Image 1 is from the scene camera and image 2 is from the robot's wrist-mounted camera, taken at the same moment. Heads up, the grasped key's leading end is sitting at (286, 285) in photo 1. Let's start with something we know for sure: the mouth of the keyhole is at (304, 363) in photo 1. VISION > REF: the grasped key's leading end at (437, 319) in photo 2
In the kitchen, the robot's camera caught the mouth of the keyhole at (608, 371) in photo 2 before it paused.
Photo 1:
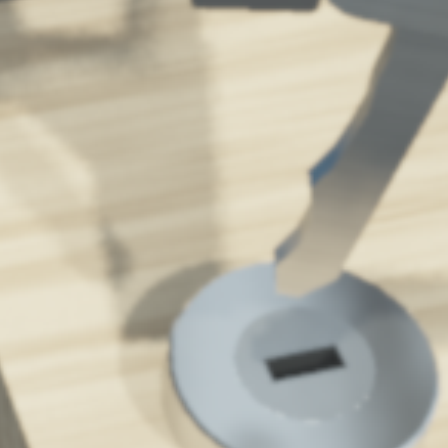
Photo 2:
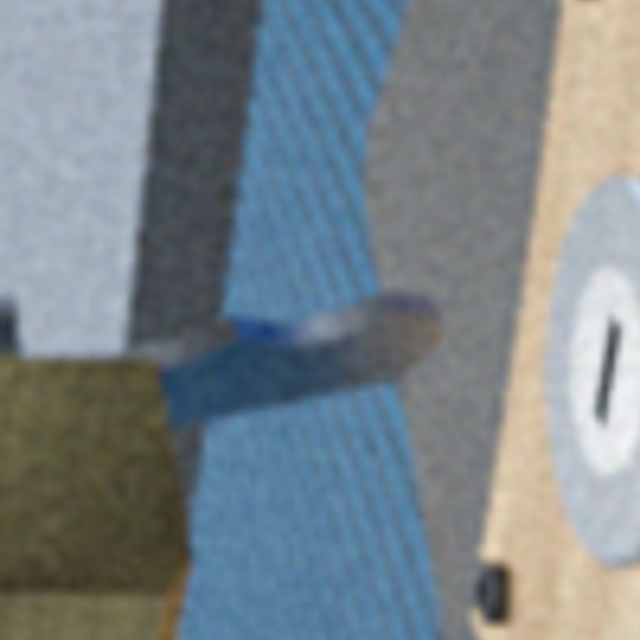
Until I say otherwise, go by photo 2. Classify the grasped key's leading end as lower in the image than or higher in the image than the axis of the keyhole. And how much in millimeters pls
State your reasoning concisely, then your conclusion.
Leading end at (437, 319), keyhole at (608, 371)
Gap along the axis ≈ 11.8 mm
Pushed straight in, it lands at (619, 323)
Its miss has a component of 48.5 px up in the image
Scale that way ≈ 16.4 px/mm
Offset = 48.5 / 16.4 = 3.0 mm
Answer: 3.0 mm higher
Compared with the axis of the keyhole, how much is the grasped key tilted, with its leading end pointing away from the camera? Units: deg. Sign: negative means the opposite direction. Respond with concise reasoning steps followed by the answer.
If it were straight, the grasped key would be seen about 73° from end-on
It's seen about 77° from end-on
Its rear end leans 77 - 73 = 4° away from the camera, so its leading end points toward the camera
Answer: -4
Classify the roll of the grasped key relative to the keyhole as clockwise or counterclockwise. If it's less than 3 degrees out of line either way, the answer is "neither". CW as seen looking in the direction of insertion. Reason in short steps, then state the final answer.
Across its leading end, its midline runs from (437, 307) to (437, 331)
Matched to the keyhole, that would run from (436, 304) to (439, 334)
So it's rolled about 17° clockwise
Answer: Clockwise
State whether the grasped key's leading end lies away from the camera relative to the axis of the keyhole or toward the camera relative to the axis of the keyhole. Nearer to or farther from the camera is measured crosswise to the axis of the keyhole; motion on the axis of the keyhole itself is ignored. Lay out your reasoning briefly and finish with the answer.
Photo 2: leading end at (437, 319), keyhole at (608, 371)
Photo 1: leading end at (286, 285), keyhole at (304, 363)
Let g be the gap along the axis, d the offset away from photo 2's camera, and s the offset downward in photo 2
s ≈ -3.0 mm
In photo 2 it looks 10.3 mm out along the axis: 0.93 g + 0.37 d = 10.3
In photo 1 it looks -3.1 mm across the axis (right is positive): 0.83 d + 0.55 s = -3.1
Solving: g = 11.8 mm, d = -1.7 mm
Answer: Toward
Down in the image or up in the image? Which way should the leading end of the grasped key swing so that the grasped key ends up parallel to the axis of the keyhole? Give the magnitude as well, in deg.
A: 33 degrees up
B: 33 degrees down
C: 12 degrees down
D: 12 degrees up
C
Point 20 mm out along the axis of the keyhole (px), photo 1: (342, 221)
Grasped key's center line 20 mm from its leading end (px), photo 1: (376, 121)
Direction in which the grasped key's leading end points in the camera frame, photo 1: [-0.23, 0.64, 0.73]
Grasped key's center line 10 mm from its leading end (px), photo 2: (277, 353)
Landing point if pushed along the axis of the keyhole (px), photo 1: (266, 366)
